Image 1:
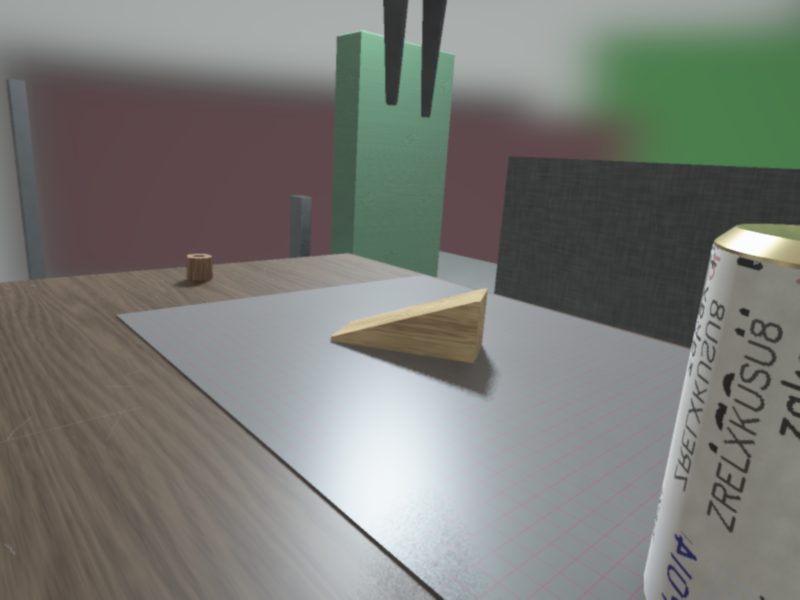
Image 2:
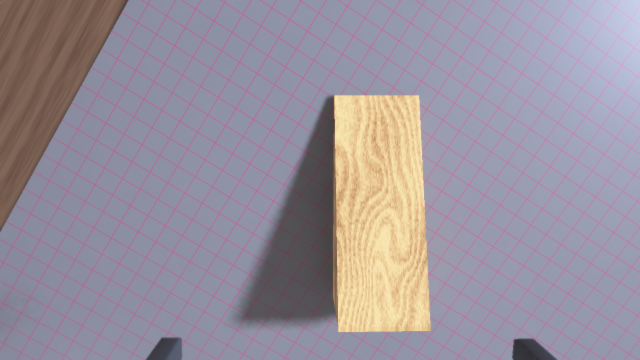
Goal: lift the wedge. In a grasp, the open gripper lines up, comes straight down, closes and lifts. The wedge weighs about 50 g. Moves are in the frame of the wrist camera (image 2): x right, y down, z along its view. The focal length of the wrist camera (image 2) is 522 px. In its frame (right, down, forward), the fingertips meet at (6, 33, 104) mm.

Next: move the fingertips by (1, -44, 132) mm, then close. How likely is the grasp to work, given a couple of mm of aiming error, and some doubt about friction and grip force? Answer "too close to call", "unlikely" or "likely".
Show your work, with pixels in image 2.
Open fingertips: (261, 155) and (407, 157)
Their height above the table: 11 mm
Way in: a finger hits the wedge at (414, 163).
Answer: unlikely

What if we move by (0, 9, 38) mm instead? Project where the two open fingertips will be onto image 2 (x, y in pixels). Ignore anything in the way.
(219, 335) and (461, 336)

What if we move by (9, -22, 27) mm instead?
(246, 223) and (508, 226)
